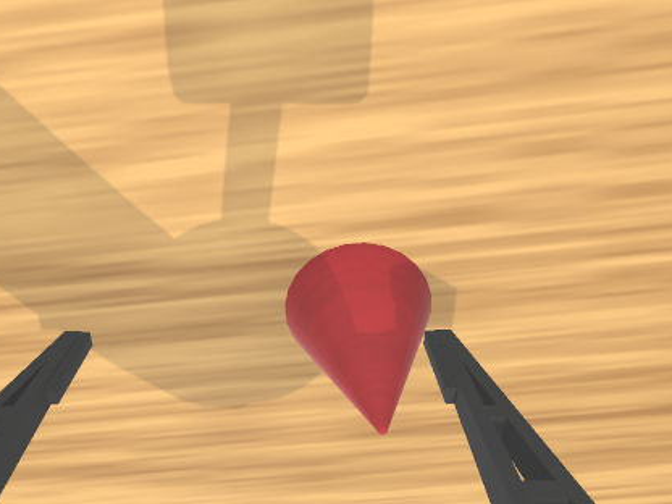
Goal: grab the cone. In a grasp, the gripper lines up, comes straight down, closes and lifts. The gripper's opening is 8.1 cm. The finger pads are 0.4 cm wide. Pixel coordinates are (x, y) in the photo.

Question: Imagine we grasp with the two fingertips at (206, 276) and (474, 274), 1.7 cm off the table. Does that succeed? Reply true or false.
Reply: false
